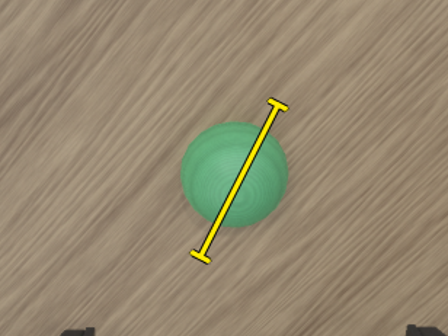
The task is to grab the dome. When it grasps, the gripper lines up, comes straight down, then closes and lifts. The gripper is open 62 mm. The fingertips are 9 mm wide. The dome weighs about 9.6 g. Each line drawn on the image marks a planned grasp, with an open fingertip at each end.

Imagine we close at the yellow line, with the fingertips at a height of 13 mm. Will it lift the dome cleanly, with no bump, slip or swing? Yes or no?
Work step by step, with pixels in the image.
Open fingertips: (200, 256) and (277, 104)
Way in: clear.
The fingers overlap it by 7 mm from their tips.
They meet a corner or a slope.
That's too steep for friction to hold.
Answer: No
